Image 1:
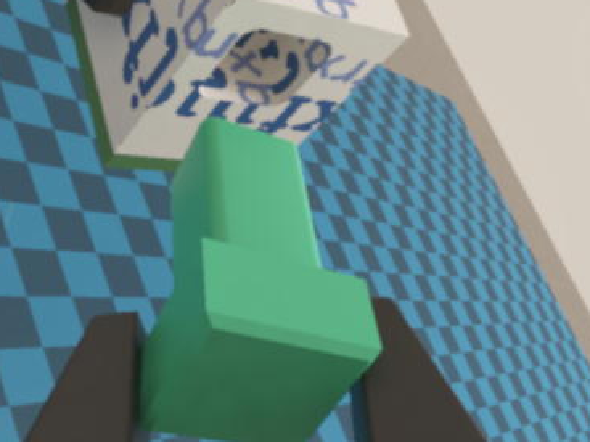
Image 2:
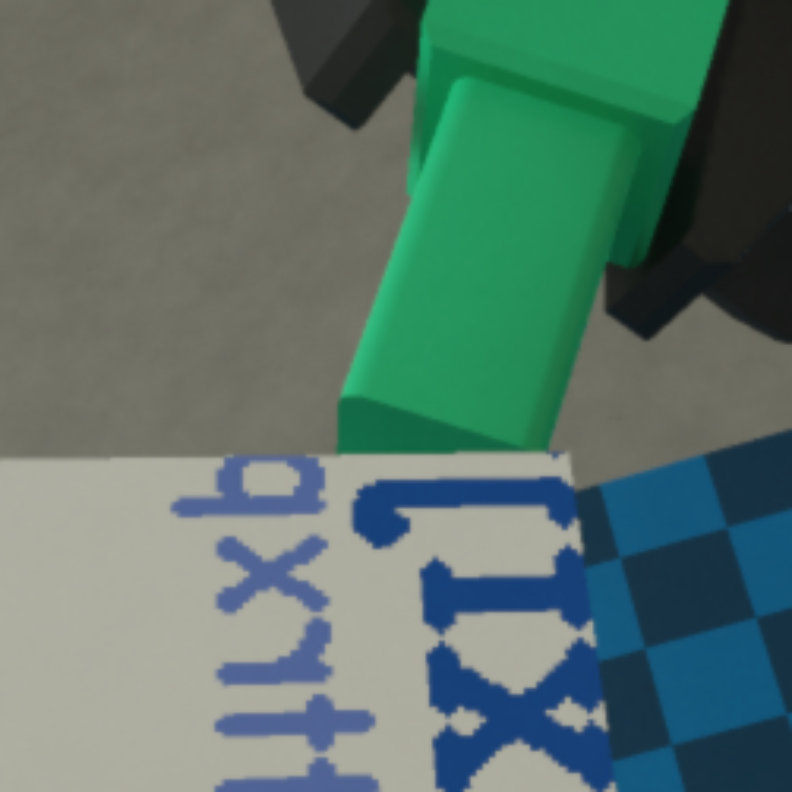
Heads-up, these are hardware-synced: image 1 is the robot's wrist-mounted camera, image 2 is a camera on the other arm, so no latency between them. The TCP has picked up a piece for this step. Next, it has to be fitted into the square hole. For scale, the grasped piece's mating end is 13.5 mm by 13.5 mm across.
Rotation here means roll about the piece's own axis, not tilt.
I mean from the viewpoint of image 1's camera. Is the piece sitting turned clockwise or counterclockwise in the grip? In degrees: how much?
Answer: 26 degrees clockwise
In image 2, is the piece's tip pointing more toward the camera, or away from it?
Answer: toward
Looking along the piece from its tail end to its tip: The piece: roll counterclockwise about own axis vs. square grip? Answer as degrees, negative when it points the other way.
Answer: -26
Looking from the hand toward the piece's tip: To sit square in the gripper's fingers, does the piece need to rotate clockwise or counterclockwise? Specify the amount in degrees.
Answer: 26 degrees counterclockwise
